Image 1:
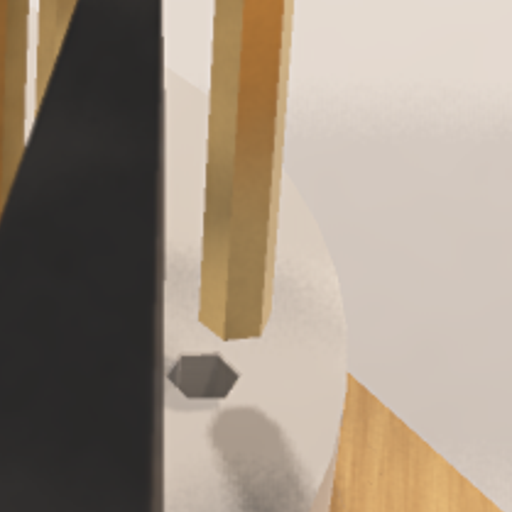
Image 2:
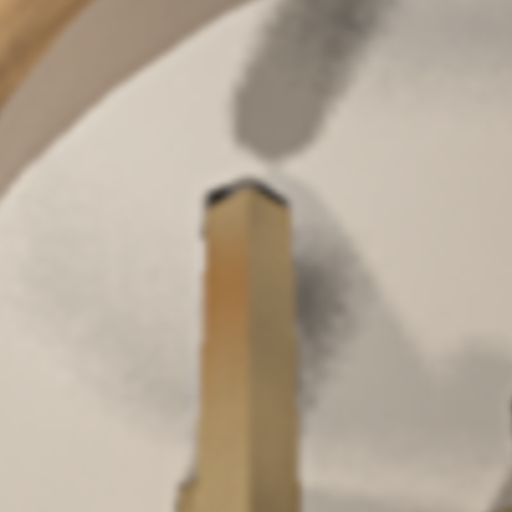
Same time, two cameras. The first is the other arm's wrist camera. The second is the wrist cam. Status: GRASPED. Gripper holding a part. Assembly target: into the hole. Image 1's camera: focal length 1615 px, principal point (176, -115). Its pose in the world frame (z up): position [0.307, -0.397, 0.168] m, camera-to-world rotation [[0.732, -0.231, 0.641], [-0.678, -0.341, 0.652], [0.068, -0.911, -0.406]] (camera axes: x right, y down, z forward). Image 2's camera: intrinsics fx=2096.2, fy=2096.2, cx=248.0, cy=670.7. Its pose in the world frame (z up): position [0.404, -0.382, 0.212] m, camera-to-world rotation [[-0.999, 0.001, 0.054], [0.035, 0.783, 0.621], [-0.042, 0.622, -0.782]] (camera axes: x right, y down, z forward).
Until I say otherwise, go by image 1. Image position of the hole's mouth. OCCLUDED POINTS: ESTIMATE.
(203, 374)
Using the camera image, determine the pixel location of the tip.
(234, 320)
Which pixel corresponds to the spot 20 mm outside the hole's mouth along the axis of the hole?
(216, 231)
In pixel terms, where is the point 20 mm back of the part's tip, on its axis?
(244, 170)
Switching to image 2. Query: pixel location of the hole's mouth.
(245, 220)
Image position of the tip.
(248, 229)
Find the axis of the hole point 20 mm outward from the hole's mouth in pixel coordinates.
(235, 332)
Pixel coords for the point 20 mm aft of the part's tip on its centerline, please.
(248, 351)
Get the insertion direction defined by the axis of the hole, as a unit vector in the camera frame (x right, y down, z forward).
[0.04, -0.62, 0.78]
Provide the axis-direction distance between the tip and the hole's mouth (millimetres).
11.2
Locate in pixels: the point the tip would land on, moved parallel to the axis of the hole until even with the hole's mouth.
(253, 170)
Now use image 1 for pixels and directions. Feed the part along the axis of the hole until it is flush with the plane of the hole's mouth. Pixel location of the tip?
(226, 400)
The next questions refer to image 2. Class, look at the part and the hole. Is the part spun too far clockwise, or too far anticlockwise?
anticlockwise
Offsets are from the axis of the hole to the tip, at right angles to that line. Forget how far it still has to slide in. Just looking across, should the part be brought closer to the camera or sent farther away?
farther away
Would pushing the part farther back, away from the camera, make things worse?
No
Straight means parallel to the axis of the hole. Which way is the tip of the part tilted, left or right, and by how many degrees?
Left, 2 degrees
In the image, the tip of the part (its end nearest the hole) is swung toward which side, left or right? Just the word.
left
